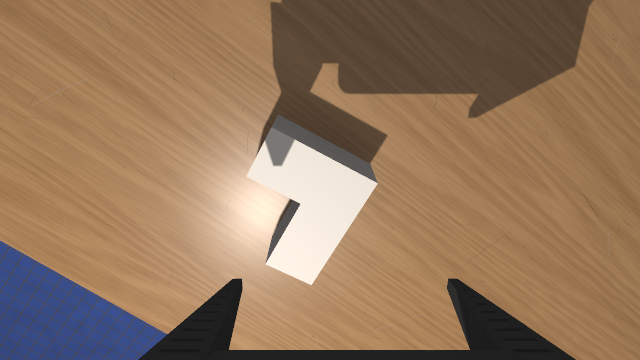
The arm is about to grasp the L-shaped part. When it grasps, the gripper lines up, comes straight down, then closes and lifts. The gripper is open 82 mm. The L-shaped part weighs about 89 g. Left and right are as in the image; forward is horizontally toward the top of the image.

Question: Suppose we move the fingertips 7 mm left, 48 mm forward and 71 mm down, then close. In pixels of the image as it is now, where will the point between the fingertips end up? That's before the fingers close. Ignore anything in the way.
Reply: (325, 125)

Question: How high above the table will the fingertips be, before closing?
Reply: 17 mm

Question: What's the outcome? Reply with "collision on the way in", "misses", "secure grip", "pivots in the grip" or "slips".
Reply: slips

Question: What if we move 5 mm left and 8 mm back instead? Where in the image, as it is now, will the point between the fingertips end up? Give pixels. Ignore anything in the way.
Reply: (331, 299)

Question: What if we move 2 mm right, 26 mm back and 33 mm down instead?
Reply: (343, 287)

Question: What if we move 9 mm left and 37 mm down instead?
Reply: (322, 237)

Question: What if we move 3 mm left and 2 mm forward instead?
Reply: (337, 278)
